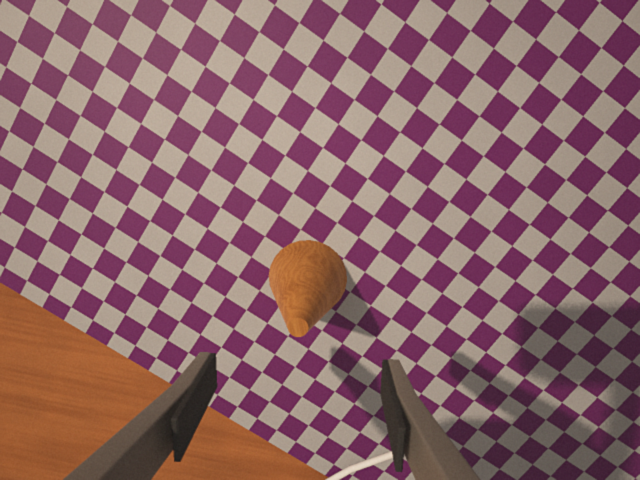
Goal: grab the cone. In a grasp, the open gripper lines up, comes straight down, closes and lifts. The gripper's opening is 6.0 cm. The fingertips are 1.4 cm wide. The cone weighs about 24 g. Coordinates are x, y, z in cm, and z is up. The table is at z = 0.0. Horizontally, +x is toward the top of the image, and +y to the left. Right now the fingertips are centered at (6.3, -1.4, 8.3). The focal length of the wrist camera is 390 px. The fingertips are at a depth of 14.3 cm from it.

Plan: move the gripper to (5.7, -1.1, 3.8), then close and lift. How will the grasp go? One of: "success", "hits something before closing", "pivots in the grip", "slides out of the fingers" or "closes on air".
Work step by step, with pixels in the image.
Open fingertips: (237, 330) and (361, 334)
Their height above the table: 3.8 cm
Way in: clear.
The fingers overlap it by 1.2 cm from their tips.
They meet a corner or a slope.
That's too steep for friction to hold.
Answer: slides out of the fingers

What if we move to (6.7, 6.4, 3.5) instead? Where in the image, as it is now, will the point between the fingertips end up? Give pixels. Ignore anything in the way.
(147, 308)
